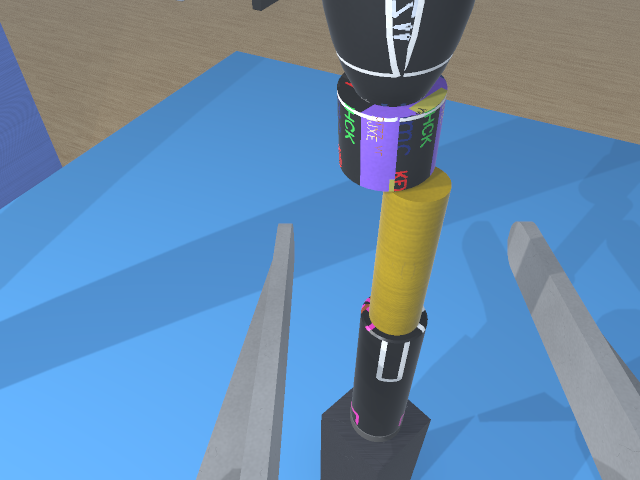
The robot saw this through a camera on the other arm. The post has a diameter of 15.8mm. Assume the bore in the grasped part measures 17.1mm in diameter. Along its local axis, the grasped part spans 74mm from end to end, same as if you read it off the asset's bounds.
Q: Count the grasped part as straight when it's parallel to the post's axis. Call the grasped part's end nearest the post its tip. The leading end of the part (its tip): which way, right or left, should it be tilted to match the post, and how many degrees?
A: Left, 2.2°

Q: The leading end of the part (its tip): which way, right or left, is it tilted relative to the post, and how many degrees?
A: Right, 2.2°

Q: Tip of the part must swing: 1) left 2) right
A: 1

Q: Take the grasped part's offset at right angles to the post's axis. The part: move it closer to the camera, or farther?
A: Closer

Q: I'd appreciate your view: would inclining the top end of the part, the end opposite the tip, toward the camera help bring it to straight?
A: No

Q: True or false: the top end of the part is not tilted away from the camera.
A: True

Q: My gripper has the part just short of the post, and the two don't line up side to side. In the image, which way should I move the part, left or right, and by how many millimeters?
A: Right, 8.2 mm

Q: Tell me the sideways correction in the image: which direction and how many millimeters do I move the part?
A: Right, 8.2 mm

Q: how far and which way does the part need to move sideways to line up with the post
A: 8.2 mm right
